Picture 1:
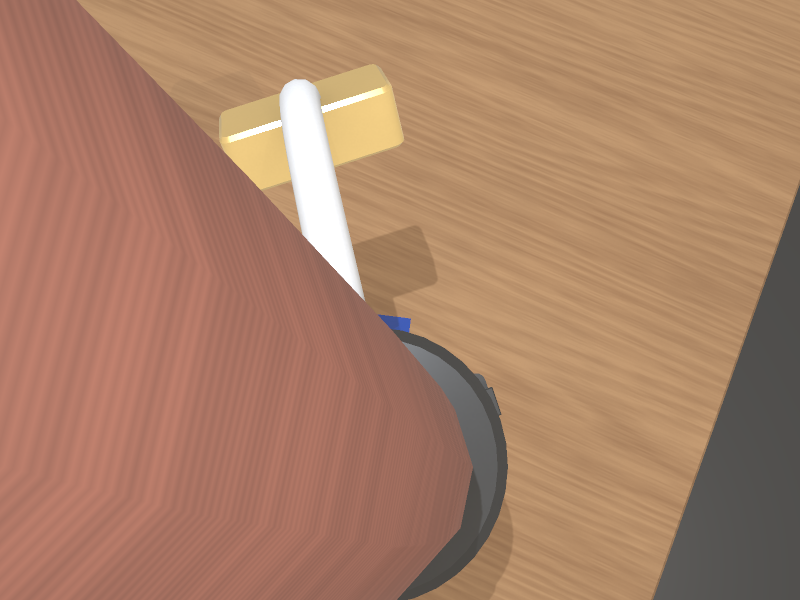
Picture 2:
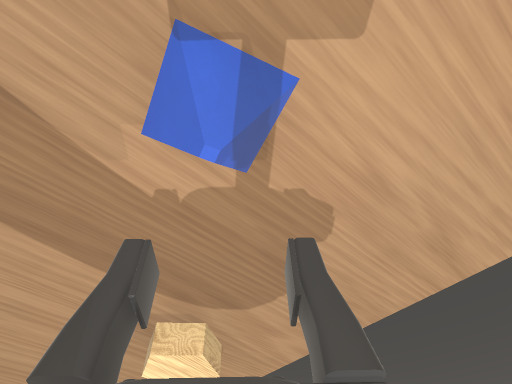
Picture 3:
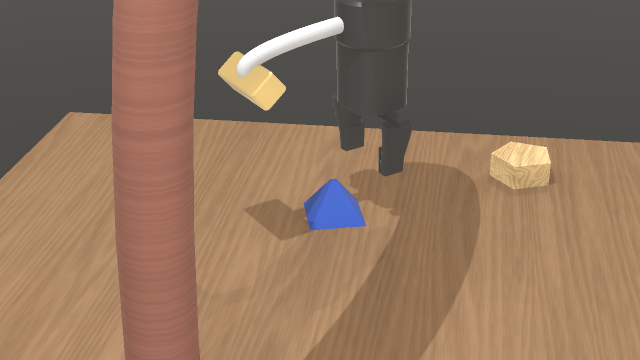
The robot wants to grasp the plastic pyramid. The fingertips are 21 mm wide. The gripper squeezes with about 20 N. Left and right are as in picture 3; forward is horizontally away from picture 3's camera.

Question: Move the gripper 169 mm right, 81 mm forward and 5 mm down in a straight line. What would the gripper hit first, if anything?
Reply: Nothing
